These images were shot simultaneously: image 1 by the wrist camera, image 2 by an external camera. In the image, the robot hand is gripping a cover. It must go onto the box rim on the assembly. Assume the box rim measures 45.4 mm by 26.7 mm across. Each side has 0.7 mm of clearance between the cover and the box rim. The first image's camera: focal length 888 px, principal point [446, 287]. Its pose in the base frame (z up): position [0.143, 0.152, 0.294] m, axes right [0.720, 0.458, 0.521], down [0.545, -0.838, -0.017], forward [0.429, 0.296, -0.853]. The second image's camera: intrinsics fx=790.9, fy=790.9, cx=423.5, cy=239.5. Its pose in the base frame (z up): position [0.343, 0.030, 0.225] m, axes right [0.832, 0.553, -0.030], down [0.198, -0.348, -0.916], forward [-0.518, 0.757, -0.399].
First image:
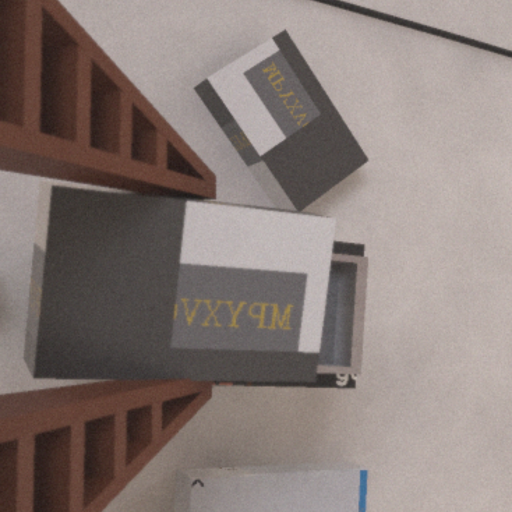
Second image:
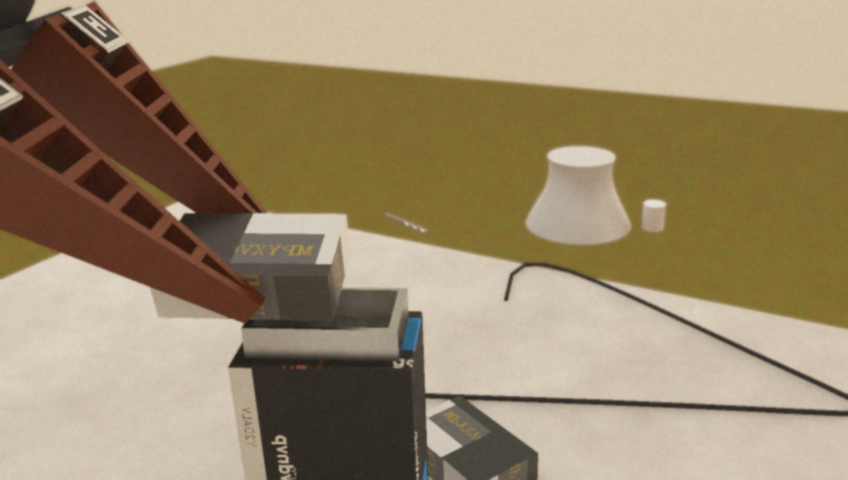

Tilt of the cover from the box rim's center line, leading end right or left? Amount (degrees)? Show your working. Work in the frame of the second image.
Leading end at [259, 285]
10 mm back along its center line: [254, 258]
If it were straight, that would be at [255, 256]
The difference has a component of 1.3 px left
At about 3.41 px/mm, that's 1.3 / 3.41 = 0.4 mm
Its tail end leans asin(0.4 / 10) = 2° that way, so its leading end points right
=> 2 degrees right
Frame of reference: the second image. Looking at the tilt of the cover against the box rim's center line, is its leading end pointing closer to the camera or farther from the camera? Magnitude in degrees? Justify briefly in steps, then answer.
If it were straight, the cover would be seen about 64° from end-on
It's seen about 55° from end-on
Its tail end leans 64 - 55 = 9° closer to the camera, so its leading end points farther from the camera
=> 9 degrees farther
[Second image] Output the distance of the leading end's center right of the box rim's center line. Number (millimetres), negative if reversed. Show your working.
Leading end at [259, 285], box rim at [327, 307]
Gap along the axis ≈ 4.7 mm
Pushed straight on, it lands at [260, 299]
Its miss has a component of 65.7 px left
Scale that way ≈ 3.33 px/mm
Offset = 65.7 / 3.33 = 19.7 mm
=> -19.7
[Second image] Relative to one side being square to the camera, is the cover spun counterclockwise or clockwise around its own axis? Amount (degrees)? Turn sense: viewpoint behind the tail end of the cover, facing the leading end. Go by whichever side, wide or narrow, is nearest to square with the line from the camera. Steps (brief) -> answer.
Across its leading end, its midline runs from [177, 284] to [342, 287]
Square to the camera, that would run from [172, 302] to [341, 270]
So it's rolled about 20° clockwise
=> 20 degrees clockwise
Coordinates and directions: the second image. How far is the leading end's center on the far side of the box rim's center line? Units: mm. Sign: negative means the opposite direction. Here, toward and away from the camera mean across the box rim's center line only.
+10.3
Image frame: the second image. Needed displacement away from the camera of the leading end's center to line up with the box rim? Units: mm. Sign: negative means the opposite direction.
-10.3
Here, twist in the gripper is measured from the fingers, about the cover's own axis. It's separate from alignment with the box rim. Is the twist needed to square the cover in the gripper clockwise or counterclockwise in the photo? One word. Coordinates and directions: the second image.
counterclockwise
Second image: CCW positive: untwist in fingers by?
+3°
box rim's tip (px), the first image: [269, 308]
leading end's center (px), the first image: [174, 280]
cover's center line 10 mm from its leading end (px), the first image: [187, 287]
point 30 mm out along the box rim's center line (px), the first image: [326, 309]
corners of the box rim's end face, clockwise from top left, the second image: [266, 286], [407, 288], [397, 331], [240, 328]
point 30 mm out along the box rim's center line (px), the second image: [319, 214]
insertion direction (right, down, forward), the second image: [0.03, 0.92, 0.40]
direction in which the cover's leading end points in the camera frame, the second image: [0.03, 0.84, 0.55]
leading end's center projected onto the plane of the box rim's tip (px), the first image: [167, 280]
